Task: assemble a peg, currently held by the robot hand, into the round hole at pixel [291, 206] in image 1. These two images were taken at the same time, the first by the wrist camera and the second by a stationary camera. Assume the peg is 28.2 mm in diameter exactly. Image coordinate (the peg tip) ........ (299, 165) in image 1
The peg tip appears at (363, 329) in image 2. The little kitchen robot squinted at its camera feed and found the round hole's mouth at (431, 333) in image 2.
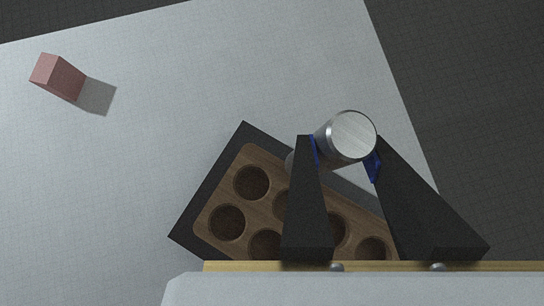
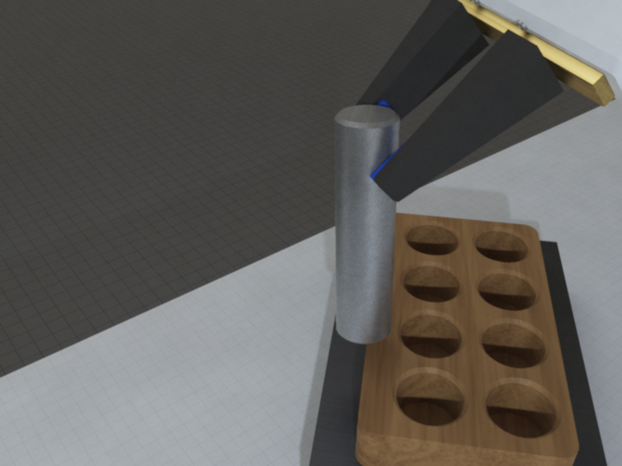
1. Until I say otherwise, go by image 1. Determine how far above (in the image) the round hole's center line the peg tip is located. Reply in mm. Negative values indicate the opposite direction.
37

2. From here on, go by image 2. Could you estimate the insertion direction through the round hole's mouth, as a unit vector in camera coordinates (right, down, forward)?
[-0.01, 0.80, 0.60]

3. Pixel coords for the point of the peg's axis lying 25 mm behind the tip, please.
(364, 288)

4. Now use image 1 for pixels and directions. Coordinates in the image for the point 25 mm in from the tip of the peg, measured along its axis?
(306, 161)

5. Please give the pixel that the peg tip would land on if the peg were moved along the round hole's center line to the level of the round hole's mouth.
(298, 167)

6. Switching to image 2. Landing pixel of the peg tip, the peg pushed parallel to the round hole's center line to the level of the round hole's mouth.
(362, 343)

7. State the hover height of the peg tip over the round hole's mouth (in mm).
10 mm

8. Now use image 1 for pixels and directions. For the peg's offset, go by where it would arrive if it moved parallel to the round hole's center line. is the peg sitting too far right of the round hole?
yes

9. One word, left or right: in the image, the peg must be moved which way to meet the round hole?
left

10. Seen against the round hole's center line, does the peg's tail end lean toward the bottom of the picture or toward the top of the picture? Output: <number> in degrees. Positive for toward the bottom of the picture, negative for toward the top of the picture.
1

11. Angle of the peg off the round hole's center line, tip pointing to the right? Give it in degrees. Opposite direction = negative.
-8

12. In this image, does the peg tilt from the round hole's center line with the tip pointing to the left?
yes

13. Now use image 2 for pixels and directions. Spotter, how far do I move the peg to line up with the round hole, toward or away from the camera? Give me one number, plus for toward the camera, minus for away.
-14 mm

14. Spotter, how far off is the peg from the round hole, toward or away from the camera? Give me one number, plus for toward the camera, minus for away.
+14 mm
